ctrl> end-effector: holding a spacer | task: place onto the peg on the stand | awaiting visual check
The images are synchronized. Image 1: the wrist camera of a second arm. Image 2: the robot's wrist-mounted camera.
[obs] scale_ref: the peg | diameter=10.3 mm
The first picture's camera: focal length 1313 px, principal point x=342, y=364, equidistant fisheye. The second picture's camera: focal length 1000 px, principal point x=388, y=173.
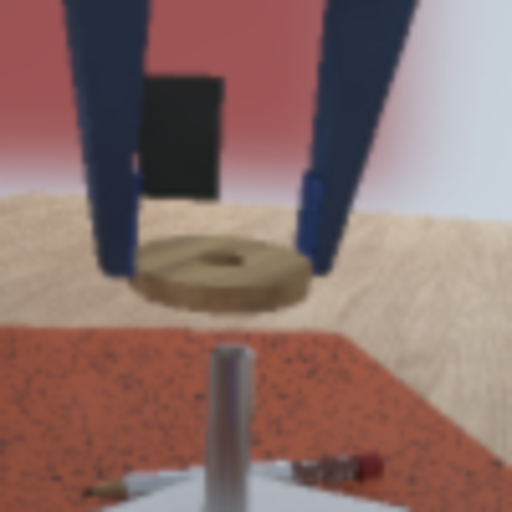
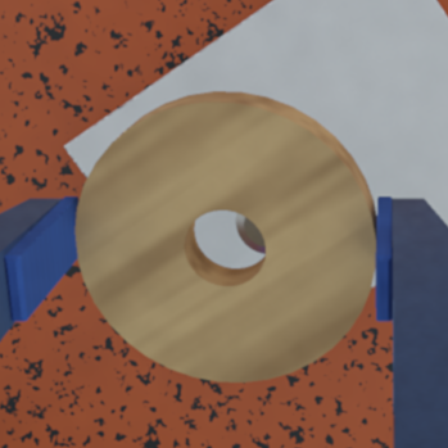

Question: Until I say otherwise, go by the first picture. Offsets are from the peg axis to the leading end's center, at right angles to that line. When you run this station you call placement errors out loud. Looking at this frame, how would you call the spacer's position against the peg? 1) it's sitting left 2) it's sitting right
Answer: 1
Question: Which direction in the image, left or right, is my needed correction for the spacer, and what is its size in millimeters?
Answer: Right, 3.5 mm
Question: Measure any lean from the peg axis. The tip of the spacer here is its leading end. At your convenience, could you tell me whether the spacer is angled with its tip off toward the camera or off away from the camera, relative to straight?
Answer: Away
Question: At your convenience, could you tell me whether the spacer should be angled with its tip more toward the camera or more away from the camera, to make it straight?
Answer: Toward
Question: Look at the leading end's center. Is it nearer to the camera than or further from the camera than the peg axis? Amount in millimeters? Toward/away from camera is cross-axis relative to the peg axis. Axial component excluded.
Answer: Further, 0.5 mm
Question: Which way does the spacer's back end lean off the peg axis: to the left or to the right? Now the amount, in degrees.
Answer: Right, 1 degree
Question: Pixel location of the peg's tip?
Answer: x=232, y=345
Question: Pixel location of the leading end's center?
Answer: x=218, y=285
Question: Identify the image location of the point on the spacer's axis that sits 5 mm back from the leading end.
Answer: x=220, y=264
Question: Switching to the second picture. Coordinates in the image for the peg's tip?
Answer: x=267, y=224
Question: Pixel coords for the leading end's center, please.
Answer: x=233, y=232
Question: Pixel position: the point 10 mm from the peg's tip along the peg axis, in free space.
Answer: x=259, y=238
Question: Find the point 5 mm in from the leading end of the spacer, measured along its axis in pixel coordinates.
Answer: x=226, y=245
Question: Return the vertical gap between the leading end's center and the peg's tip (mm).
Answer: 13.4 mm
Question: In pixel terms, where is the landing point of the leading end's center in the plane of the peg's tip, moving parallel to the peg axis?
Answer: x=247, y=212
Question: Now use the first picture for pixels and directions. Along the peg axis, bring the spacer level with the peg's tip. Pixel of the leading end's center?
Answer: x=216, y=344
